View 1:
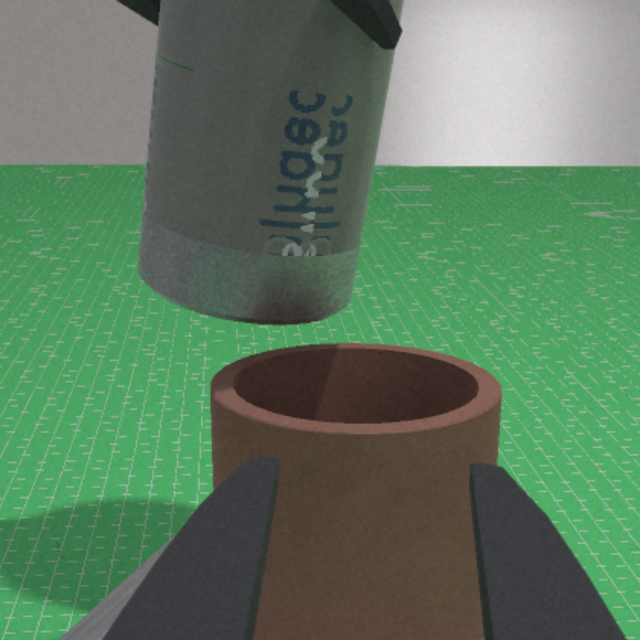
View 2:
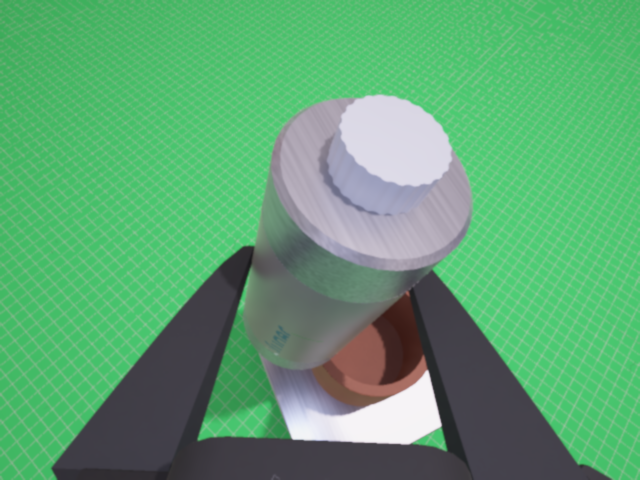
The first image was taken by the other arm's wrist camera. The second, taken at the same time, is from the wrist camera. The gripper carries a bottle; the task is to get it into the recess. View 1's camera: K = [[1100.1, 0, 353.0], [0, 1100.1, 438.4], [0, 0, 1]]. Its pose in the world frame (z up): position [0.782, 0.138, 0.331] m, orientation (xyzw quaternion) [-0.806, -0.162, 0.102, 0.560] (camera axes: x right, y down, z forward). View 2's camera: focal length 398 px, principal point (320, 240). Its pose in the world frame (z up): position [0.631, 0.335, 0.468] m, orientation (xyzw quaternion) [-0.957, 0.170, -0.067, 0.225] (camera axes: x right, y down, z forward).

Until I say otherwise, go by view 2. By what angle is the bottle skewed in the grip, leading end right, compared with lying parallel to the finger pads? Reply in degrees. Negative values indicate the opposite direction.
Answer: -13
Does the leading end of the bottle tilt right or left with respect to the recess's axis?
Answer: left
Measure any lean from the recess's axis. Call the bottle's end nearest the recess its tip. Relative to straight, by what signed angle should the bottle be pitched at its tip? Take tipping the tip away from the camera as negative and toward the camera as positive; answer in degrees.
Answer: -5°
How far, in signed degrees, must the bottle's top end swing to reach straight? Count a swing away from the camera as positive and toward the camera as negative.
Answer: -5°
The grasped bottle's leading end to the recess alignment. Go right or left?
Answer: right
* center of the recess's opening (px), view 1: (355, 382)
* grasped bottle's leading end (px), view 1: (244, 287)
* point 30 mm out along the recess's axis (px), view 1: (358, 257)
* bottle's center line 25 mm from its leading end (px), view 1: (257, 193)
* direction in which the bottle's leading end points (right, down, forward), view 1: [-0.17, 0.89, 0.43]
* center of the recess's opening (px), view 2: (374, 329)
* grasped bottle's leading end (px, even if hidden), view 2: (297, 315)
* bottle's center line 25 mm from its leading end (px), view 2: (306, 298)
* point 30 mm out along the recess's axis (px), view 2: (384, 314)
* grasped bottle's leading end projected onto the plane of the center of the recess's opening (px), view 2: (297, 323)
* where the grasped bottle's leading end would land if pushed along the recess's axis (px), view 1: (246, 344)
